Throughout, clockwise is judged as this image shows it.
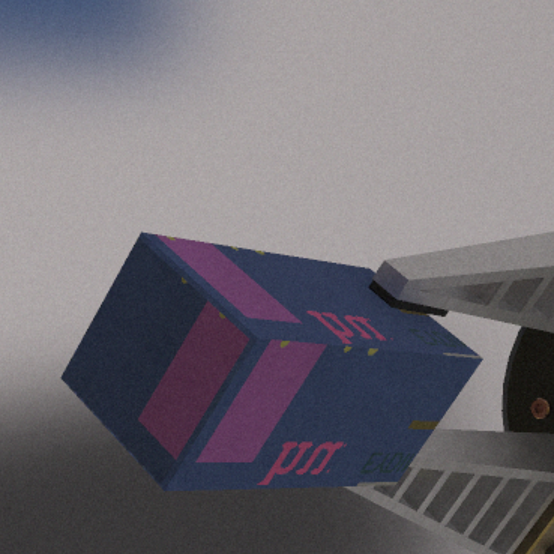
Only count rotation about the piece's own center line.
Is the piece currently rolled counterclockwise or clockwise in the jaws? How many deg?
0°
